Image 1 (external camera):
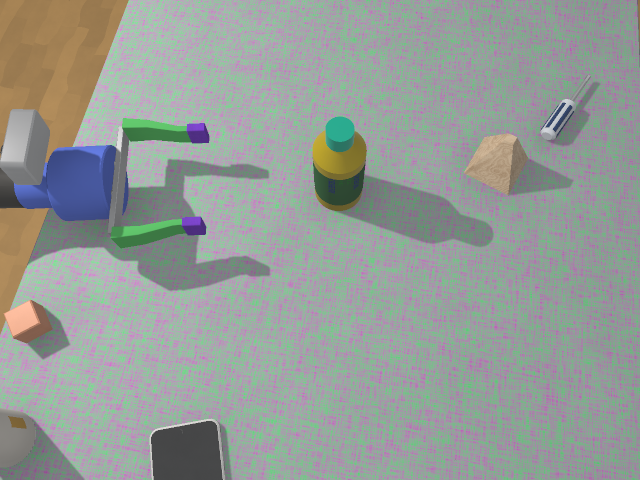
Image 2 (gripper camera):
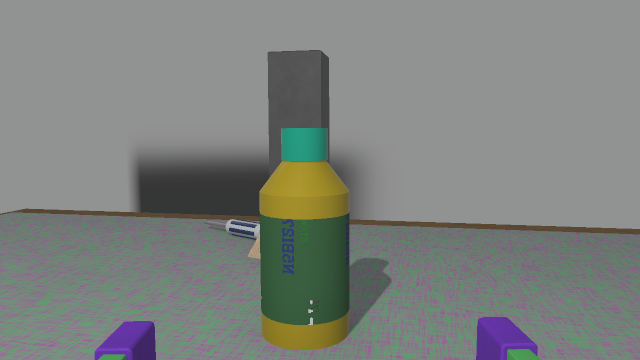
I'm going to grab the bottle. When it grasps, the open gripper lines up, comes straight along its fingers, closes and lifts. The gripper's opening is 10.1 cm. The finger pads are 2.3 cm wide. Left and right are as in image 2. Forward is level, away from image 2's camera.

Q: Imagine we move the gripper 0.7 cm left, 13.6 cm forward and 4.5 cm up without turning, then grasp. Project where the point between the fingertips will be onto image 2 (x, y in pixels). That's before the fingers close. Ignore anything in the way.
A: (306, 177)

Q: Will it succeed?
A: Yes

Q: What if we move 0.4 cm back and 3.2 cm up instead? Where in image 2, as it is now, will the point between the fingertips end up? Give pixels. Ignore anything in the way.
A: (316, 263)

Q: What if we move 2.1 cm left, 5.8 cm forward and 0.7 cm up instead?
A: (269, 280)
